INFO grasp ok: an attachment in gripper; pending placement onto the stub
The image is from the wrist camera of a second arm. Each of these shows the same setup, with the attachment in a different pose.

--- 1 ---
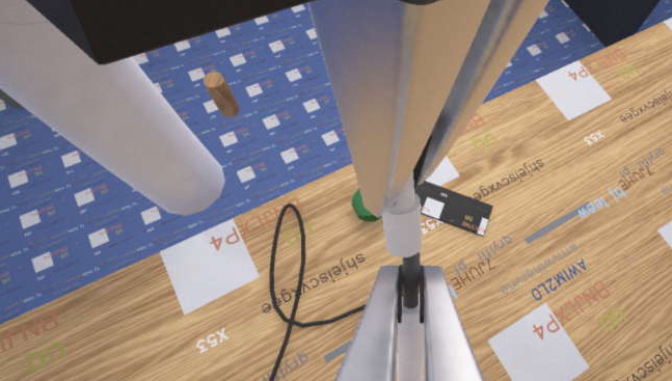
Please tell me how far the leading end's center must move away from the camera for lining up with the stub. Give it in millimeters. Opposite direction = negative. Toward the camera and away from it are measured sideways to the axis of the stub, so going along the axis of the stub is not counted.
0.6
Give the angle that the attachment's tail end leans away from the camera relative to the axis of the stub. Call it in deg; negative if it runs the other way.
-2

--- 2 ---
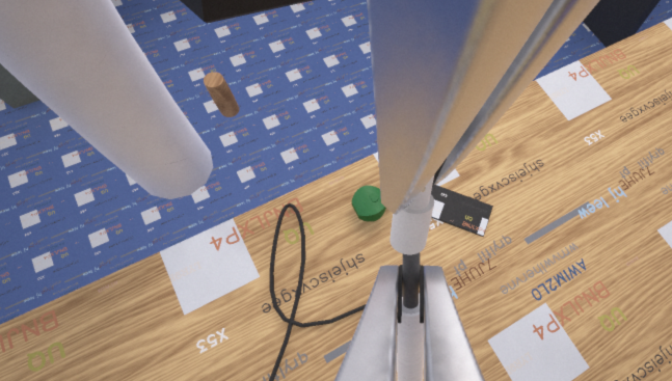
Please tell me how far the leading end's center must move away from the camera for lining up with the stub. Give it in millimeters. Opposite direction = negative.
0.6
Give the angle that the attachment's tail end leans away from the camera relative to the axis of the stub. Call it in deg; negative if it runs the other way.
-5
